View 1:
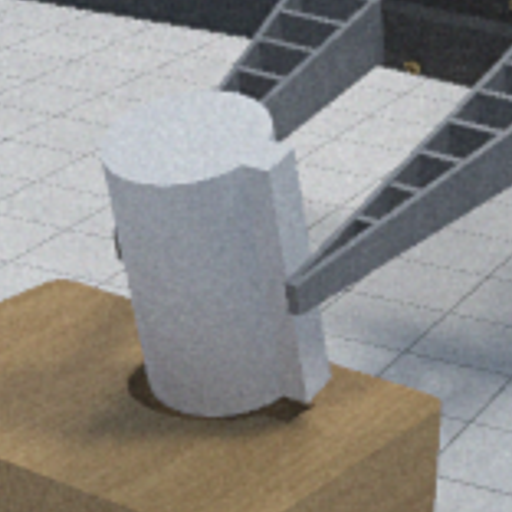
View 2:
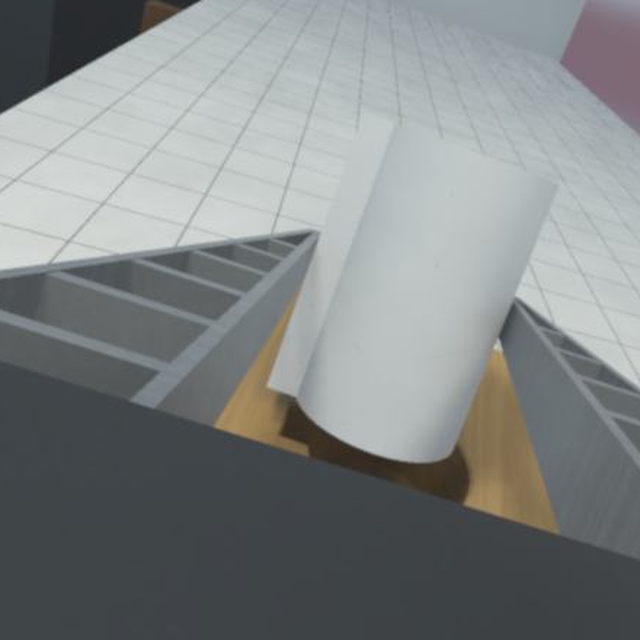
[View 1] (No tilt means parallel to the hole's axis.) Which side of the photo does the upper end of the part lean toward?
The left.

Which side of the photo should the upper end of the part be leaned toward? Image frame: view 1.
The right.

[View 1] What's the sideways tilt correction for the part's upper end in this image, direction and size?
Right, 10°

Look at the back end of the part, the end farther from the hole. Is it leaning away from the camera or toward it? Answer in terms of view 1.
Toward it

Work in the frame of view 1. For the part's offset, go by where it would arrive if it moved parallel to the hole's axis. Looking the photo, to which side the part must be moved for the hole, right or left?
Left

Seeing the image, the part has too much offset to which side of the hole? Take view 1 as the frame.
The right

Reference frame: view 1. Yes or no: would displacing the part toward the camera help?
No
